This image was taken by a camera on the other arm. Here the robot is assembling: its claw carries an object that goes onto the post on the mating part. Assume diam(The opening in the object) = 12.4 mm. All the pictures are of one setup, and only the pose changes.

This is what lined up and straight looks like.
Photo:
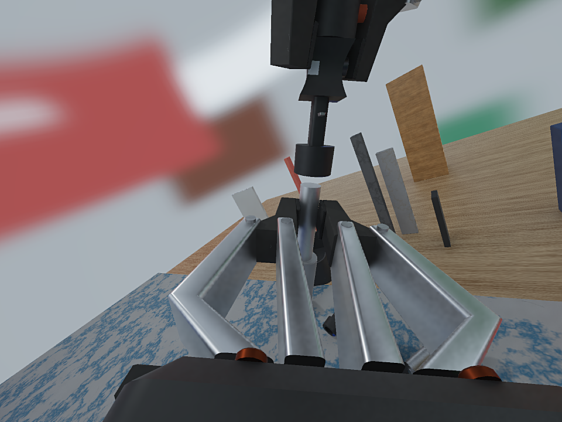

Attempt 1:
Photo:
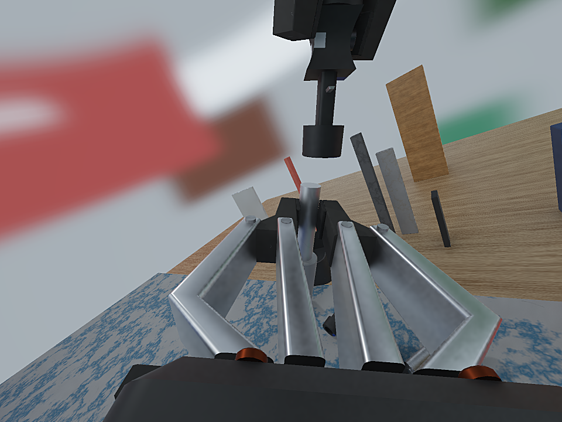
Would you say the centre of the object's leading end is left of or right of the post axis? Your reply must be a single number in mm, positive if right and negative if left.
3.8

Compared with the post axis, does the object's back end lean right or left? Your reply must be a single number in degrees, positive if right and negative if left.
-3

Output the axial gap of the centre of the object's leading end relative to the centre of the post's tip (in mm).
16.2

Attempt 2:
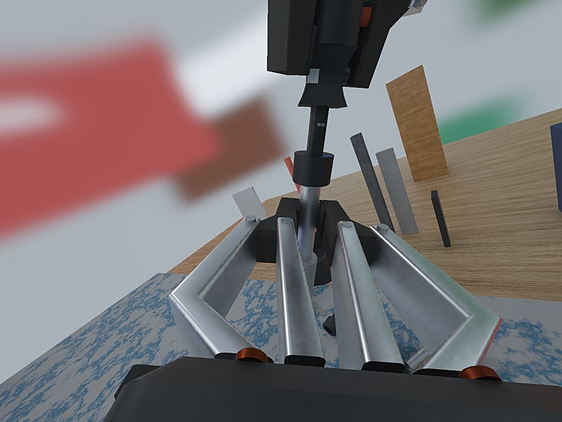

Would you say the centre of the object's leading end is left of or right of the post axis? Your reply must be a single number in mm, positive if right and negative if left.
-0.2

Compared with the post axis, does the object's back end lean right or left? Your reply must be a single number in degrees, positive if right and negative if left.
1

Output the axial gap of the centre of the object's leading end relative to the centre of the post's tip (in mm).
3.0

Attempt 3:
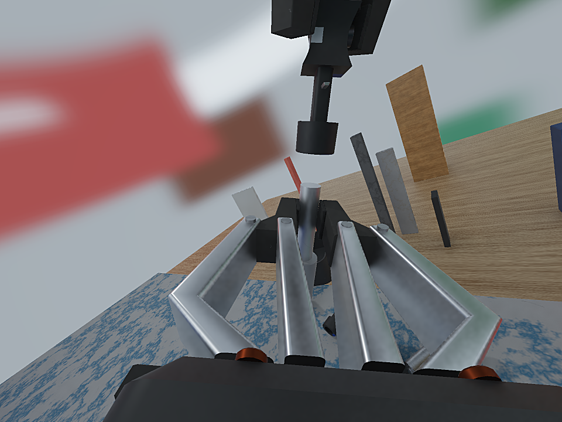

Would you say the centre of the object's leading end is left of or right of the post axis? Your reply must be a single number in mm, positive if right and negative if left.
0.2

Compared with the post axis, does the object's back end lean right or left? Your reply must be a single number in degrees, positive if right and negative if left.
0

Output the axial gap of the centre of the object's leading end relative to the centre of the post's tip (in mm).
17.7

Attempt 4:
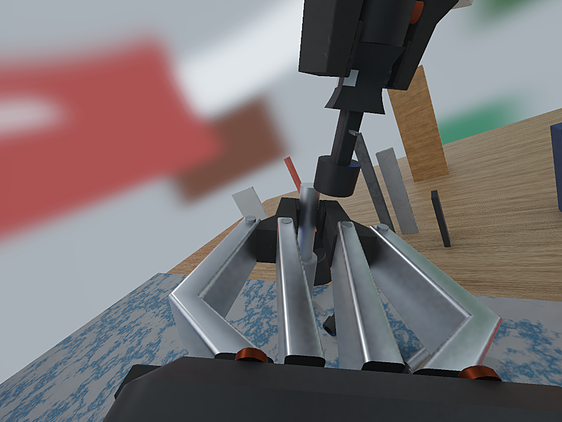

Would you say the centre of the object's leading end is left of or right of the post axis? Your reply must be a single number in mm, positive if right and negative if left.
11.7

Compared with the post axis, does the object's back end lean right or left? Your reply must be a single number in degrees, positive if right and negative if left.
4

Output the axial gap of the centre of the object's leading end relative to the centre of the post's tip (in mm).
1.3
